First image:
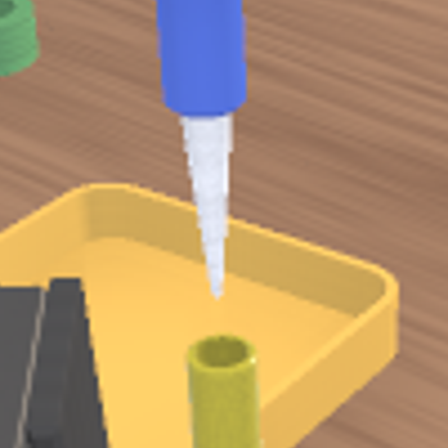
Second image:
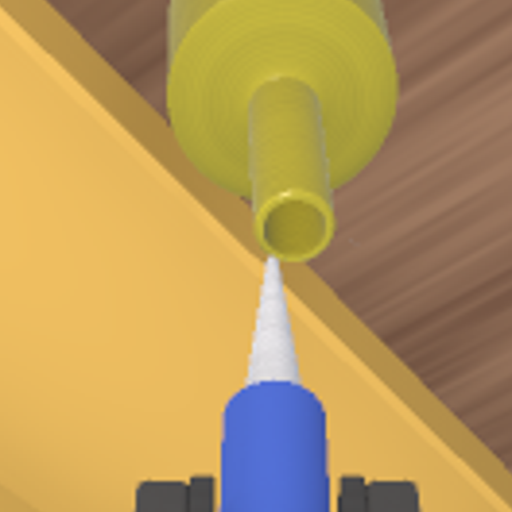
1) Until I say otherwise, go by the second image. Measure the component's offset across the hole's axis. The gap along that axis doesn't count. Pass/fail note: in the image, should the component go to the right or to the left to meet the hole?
To the right
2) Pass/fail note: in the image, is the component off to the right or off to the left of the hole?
Off to the left
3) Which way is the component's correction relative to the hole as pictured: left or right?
Right
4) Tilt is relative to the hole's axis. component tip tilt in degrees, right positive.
2
